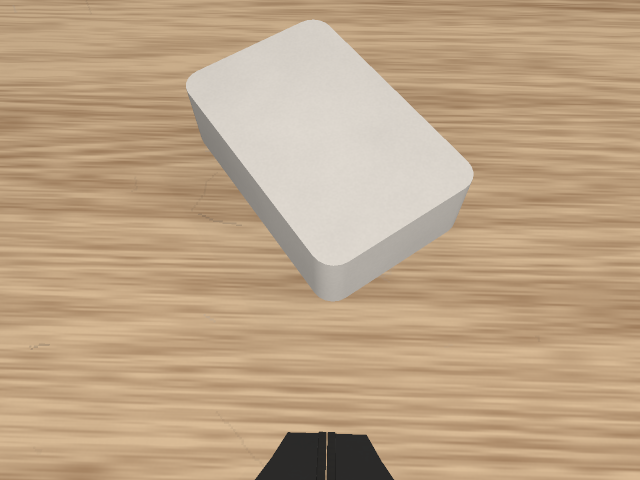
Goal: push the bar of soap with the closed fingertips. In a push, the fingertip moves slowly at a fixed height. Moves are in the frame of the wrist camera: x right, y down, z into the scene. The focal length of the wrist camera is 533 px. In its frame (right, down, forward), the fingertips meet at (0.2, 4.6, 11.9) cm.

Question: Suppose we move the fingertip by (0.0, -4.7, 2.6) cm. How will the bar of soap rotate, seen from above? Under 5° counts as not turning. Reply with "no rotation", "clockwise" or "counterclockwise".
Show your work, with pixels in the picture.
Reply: The push goes from (326, 448) to (324, 238).
In the picture, it goes mostly up.
The center of mass is at (322, 150).
The push's line passes through the center of mass.
Pushing up, through the center of mass, slides it with almost no turn.
Answer: no rotation
